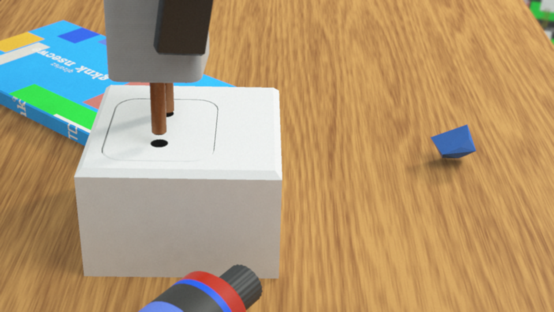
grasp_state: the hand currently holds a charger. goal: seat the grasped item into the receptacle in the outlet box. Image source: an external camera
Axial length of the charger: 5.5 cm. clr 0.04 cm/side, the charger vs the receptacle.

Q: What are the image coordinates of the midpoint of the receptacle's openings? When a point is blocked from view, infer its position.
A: (162, 128)

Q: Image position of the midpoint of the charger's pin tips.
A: (163, 122)

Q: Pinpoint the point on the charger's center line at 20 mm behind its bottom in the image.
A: (160, 56)

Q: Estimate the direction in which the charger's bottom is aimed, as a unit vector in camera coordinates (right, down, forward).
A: [-0.01, 0.93, 0.37]

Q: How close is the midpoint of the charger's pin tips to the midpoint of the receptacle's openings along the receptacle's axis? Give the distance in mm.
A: 2 mm

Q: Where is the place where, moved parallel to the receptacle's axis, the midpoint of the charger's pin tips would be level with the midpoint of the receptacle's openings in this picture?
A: (163, 128)

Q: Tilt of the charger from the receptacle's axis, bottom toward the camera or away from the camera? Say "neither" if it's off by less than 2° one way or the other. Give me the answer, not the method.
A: Toward

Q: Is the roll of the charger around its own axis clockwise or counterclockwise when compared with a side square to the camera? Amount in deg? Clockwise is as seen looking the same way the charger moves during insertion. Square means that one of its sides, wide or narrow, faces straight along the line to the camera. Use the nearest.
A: Clockwise, 7.9°

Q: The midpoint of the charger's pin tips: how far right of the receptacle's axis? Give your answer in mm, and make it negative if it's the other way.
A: 0
